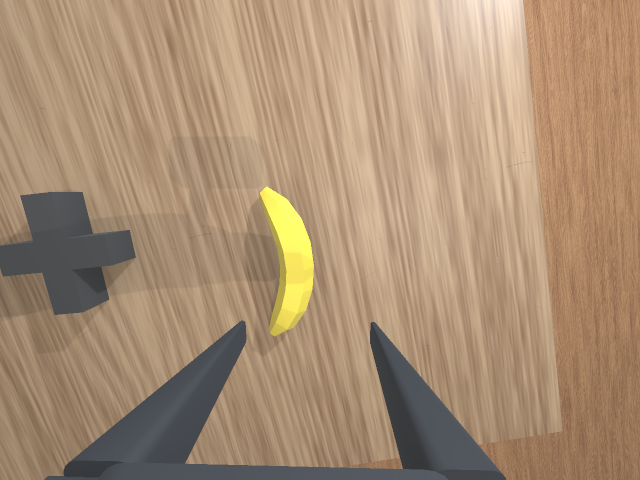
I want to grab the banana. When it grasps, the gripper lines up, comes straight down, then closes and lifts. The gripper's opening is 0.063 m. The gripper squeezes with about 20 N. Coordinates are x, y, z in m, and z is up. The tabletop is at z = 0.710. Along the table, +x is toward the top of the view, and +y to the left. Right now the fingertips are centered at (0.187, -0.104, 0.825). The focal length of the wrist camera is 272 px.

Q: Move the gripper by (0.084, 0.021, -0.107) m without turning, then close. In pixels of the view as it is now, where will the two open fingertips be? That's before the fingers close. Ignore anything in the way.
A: (254, 175) and (328, 175)

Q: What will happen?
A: The fingers miss it, and close on air.
